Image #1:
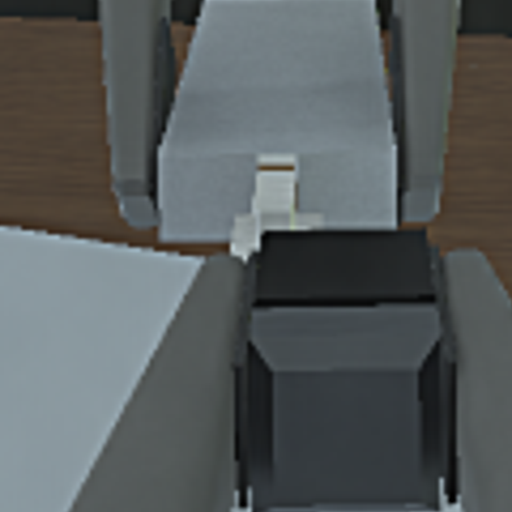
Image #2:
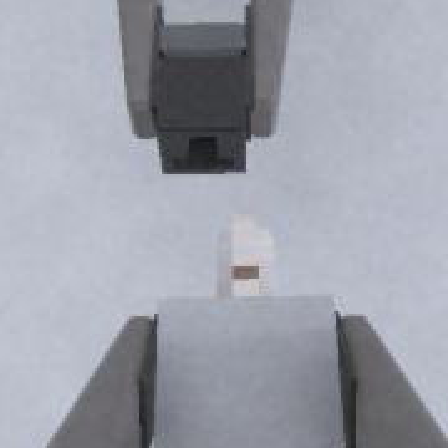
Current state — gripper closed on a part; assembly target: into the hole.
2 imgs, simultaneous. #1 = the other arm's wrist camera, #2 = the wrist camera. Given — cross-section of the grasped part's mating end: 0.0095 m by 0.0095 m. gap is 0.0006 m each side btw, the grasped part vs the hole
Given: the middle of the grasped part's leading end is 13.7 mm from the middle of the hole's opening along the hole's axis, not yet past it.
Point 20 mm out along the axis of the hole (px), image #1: (343, 222)

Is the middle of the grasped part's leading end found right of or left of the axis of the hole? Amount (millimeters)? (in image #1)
7 mm left

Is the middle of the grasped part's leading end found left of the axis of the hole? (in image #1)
Yes
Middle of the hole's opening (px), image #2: (202, 153)
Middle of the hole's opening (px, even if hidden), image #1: (344, 304)
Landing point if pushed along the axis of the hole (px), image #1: (268, 306)
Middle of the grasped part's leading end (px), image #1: (274, 247)
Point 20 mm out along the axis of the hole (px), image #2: (200, 262)

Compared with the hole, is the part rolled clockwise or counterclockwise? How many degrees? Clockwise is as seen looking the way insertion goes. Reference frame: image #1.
0.0 deg
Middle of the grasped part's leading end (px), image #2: (244, 225)
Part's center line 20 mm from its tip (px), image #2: (247, 346)

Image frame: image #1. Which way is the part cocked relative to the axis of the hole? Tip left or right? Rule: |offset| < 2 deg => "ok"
ok
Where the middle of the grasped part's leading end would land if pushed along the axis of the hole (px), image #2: (244, 153)

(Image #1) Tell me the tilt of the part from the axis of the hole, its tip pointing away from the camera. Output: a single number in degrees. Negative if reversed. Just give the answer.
0.2

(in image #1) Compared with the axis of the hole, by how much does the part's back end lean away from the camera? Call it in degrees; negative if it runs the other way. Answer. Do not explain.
-0.2
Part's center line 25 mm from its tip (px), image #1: (280, 162)
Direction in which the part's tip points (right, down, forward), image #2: [-0.02, -0.82, 0.57]
